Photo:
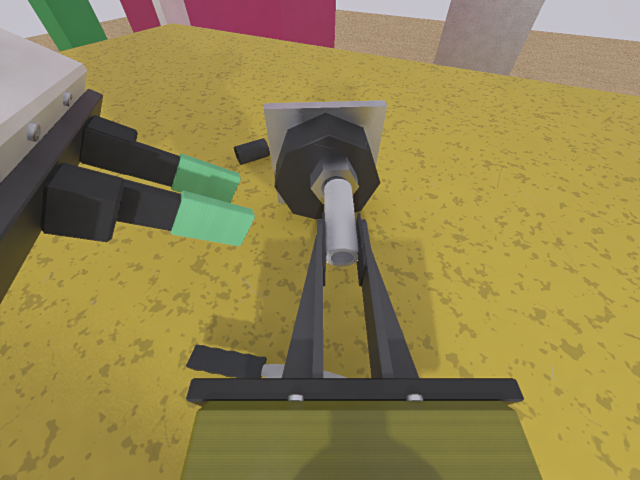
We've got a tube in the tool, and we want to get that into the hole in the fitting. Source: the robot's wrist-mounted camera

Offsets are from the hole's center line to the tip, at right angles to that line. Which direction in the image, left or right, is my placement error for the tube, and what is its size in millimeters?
Right, 1.4 mm
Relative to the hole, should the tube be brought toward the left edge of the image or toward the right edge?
It should be brought toward the left edge.
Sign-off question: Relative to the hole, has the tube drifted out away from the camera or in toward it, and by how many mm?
In toward the camera, 5.0 mm
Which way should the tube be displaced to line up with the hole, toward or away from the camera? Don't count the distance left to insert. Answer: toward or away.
away
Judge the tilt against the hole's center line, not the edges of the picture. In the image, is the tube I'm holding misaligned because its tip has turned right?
Yes
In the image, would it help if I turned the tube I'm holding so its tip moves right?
No
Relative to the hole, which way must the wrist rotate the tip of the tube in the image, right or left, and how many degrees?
Left, 3 degrees
